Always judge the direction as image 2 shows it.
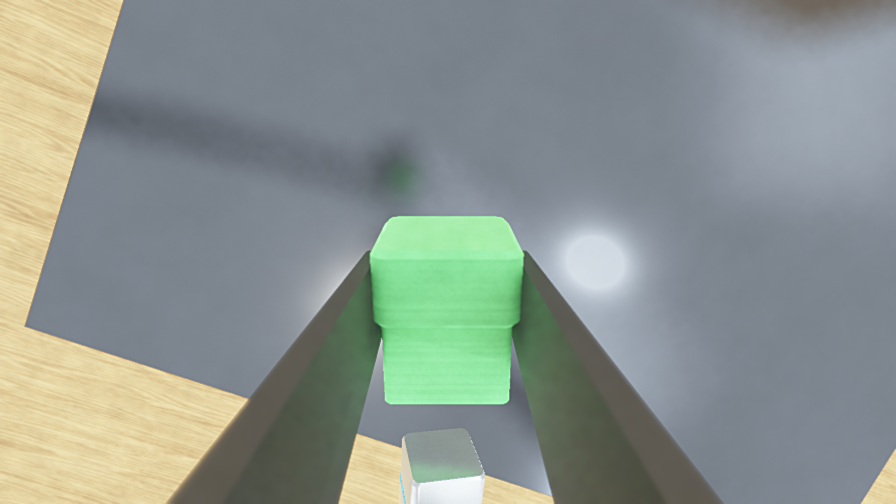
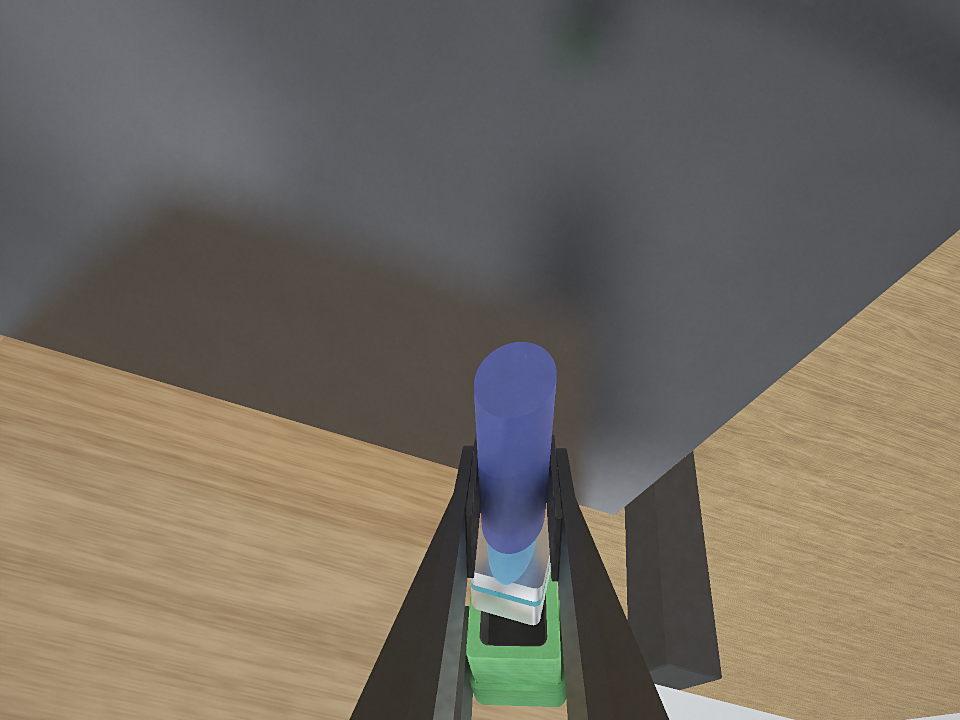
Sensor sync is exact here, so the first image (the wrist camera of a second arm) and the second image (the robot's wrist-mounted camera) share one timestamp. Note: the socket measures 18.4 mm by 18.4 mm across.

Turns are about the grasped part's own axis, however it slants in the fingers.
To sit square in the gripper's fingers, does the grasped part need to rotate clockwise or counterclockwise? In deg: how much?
counterclockwise, 13°
